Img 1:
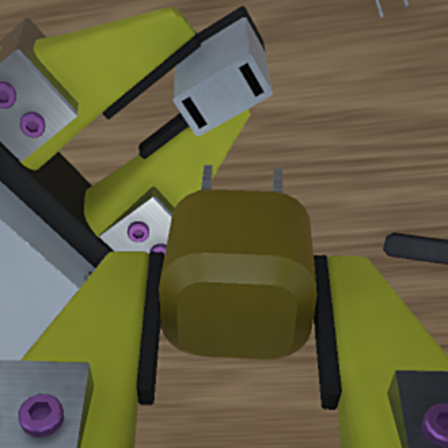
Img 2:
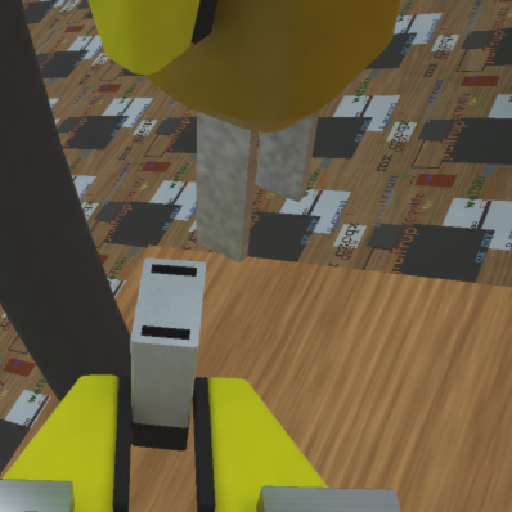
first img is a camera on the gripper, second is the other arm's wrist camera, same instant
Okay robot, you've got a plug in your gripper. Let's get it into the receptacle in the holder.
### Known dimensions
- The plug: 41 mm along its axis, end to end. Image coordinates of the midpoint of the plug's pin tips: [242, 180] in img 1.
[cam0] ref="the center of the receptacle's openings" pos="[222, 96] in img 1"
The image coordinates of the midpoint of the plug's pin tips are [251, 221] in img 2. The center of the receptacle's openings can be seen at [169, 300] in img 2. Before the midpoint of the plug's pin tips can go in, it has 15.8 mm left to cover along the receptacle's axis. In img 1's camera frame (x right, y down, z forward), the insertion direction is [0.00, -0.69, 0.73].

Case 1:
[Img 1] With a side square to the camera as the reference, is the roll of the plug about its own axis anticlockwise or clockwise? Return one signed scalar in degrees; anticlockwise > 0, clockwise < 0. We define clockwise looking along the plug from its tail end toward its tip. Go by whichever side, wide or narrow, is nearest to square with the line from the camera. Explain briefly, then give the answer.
Across its tip, its midline runs from [204, 179] to [280, 182]
Square to the camera, that would run from [204, 179] to [280, 181]
So it's rolled about 0°
=> 0

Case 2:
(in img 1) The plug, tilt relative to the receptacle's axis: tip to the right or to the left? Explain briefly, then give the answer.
Tip at [242, 180]
30 mm back along its center line: [238, 276]
If it were straight, that would be at [251, 282]
The difference has a component of 12.5 px to the left
At about 6.48 px/mm, that's 12.5 / 6.48 = 1.9 mm
Its tail end leans asin(1.9 / 30) = 4° that way, so its tip points to the right
=> right

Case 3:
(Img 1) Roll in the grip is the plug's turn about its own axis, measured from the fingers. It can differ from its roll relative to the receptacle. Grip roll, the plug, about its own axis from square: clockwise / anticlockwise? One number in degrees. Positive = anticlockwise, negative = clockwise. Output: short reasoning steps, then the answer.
Across its tip, its midline runs from [204, 179] to [280, 182]
Square in the fingers, that would run from [204, 179] to [280, 182]
So it's rolled about 0°
=> 0

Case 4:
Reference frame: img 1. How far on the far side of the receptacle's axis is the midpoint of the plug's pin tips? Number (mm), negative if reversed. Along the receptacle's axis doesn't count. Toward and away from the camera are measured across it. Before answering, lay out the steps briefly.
Img 1: tip at [242, 180], receptacle at [222, 96]
Img 2: tip at [251, 221], receptacle at [169, 300]
Let g be the gap along the axis, d the offset away from img 1's camera, and s the offset to the right in img 1
s ≈ 2.6 mm
In img 1 it looks 15.0 mm out along the axis: 0.42 g + 0.91 d - 0.02 s = 15.0
In img 2 it looks 9.9 mm out along the axis: 0.72 g - 0.33 d + 0.61 s = 9.9
Solving: g = 15.8 mm, d = 9.3 mm
=> 9.3

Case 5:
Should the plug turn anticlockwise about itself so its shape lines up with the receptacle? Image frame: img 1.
yes

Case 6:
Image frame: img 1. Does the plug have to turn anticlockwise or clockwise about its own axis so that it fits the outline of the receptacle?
anticlockwise

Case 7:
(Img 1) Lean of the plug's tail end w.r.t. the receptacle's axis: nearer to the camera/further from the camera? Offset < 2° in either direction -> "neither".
nearer

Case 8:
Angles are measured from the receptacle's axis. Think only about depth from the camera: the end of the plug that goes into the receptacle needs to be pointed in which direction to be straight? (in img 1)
Toward the camera

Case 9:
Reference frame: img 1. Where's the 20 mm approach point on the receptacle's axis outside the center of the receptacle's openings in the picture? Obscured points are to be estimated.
[225, 148]

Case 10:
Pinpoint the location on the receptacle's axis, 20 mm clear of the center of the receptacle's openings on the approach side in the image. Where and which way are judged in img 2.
[177, 176]

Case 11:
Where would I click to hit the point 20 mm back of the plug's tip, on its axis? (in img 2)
[266, 53]

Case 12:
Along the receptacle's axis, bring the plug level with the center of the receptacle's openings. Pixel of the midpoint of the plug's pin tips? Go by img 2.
[235, 314]

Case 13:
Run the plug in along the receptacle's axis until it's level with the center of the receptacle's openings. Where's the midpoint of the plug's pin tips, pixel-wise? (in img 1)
[238, 139]

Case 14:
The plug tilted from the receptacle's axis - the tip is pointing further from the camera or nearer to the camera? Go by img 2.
further

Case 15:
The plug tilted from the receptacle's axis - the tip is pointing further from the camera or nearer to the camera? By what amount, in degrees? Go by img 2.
further, 2°
